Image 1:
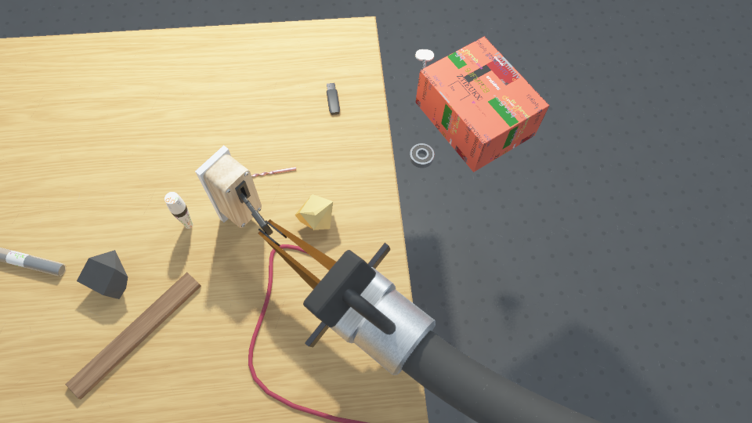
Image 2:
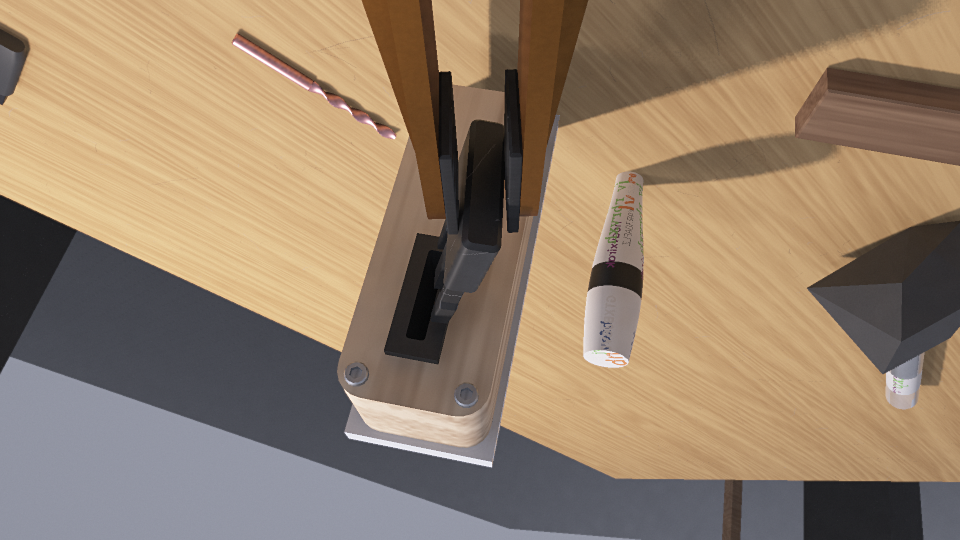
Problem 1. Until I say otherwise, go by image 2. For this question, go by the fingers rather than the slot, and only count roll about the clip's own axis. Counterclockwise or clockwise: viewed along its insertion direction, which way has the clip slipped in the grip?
It has slipped clockwise in the grip.

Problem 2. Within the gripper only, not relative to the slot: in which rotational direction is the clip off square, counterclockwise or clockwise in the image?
Clockwise

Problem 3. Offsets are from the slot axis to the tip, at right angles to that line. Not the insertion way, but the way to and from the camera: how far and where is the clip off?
1.2 mm too far from the camera

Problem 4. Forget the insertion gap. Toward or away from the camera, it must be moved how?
Toward the camera

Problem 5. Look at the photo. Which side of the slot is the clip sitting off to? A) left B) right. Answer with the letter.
B

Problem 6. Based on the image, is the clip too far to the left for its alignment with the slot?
No

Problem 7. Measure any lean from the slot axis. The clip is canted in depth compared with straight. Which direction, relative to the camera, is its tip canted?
Away from the camera

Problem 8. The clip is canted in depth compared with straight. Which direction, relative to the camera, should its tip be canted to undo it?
Toward the camera

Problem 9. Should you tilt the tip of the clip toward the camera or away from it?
toward

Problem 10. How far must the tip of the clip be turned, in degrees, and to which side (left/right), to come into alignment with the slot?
12.6 degrees, right

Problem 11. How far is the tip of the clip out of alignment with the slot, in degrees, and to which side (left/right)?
12.6 degrees, left

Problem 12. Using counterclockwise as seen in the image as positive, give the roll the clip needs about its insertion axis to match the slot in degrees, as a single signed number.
-8.6

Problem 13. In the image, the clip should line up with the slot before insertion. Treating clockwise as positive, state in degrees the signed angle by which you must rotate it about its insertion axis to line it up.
+8.6°

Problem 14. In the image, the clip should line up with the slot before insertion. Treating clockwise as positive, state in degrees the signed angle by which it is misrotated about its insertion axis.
-8.6°
